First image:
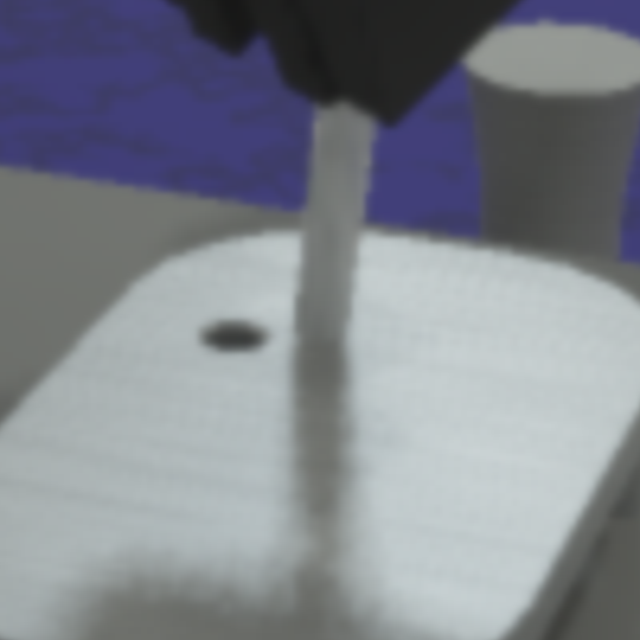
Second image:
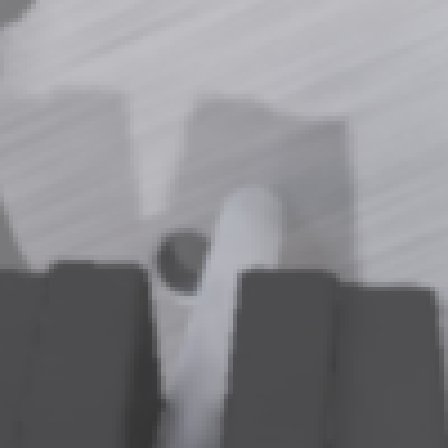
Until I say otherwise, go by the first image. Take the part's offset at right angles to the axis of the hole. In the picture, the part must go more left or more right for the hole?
More left
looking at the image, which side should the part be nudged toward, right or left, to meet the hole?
left
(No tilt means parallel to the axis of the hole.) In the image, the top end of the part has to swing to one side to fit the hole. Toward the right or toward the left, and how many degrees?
Toward the left, 5°
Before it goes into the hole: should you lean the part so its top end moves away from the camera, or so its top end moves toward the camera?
away
